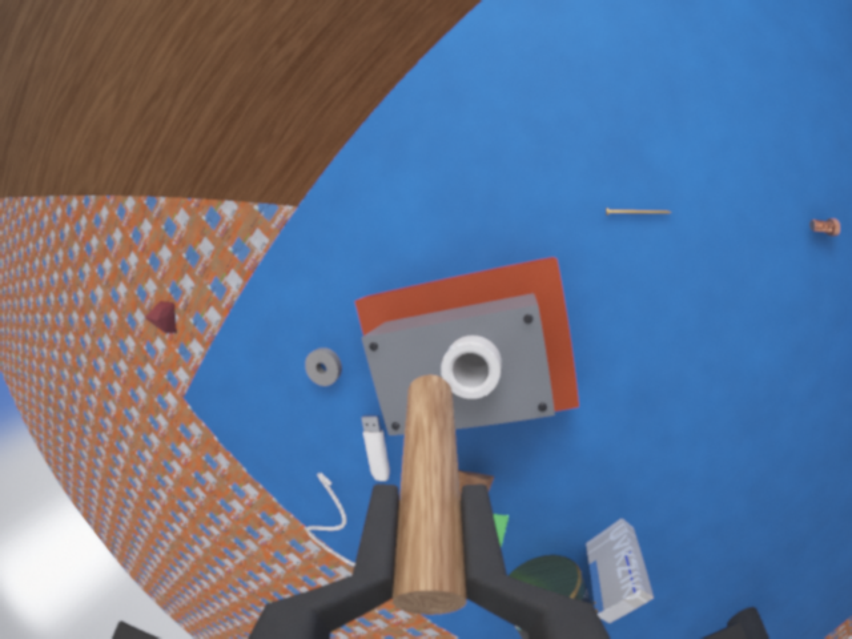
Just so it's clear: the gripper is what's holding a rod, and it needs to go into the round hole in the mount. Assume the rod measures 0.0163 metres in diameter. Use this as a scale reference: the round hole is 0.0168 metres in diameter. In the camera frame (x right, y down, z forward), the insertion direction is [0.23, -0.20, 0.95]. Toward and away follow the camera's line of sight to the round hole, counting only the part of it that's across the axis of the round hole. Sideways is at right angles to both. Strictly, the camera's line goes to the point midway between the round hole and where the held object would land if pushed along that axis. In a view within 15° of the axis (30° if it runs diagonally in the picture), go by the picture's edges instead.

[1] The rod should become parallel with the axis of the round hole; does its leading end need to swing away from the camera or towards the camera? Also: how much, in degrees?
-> Away, 9°
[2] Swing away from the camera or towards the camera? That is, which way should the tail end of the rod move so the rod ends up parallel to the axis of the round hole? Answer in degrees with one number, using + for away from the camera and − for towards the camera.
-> -9
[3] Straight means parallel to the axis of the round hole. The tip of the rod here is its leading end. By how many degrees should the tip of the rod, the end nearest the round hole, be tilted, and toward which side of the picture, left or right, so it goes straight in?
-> 17° to the right
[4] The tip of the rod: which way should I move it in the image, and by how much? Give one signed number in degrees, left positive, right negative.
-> -17°
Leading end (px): (430, 393)
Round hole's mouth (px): (470, 371)
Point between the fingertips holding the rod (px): (429, 501)
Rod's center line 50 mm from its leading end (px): (429, 504)
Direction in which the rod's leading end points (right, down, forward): [0.01, -0.45, 0.90]
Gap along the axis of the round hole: 32.4 mm
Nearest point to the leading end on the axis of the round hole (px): (459, 401)
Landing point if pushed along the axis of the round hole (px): (445, 365)
